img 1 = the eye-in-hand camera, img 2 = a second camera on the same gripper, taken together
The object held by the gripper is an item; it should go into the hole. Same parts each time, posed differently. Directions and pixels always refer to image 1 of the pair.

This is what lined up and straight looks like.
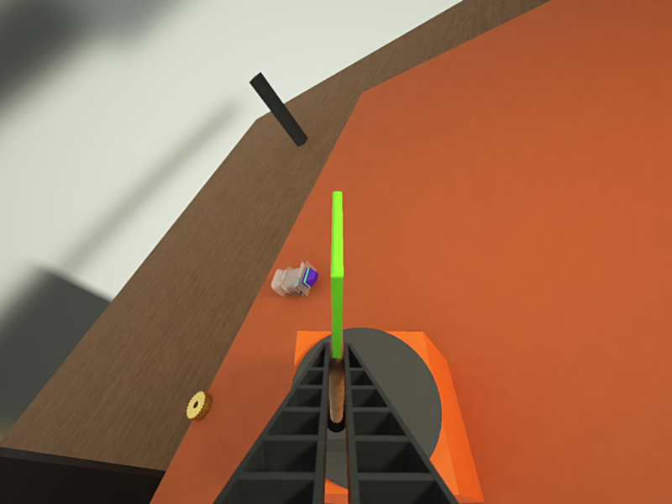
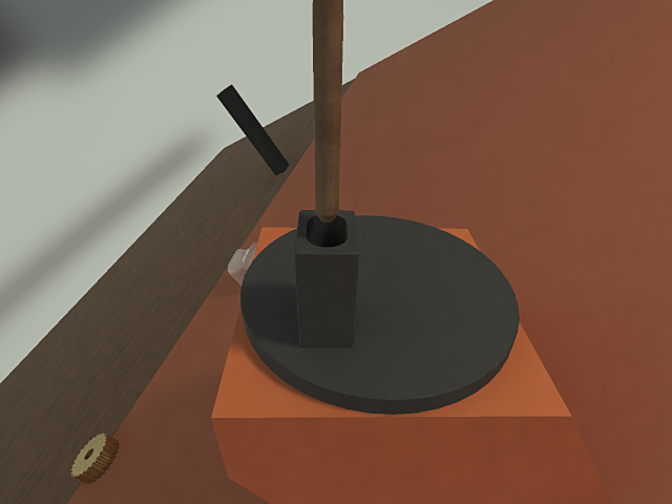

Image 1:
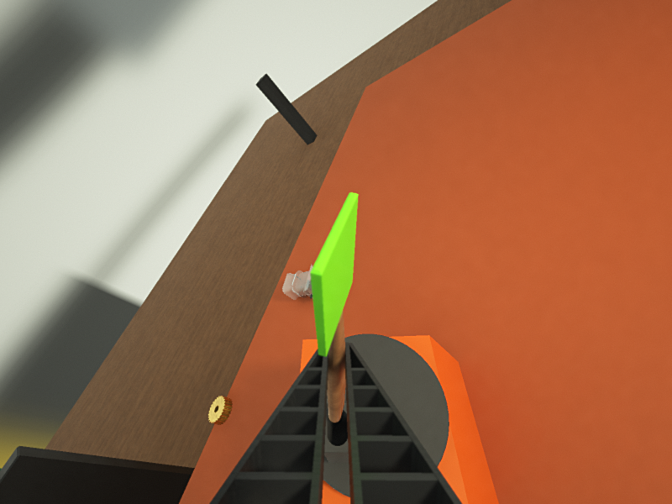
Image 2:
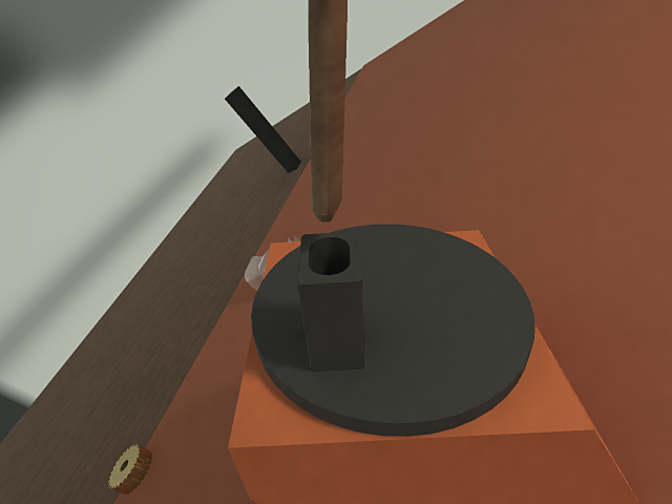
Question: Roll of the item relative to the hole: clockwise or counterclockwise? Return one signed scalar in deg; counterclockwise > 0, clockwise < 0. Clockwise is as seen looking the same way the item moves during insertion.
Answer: -17.3
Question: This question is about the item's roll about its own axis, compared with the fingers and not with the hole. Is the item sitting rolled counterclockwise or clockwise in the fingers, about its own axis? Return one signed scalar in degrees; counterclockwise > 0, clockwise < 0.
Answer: -17.3
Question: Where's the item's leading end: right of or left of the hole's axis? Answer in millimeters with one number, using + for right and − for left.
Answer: +0.2
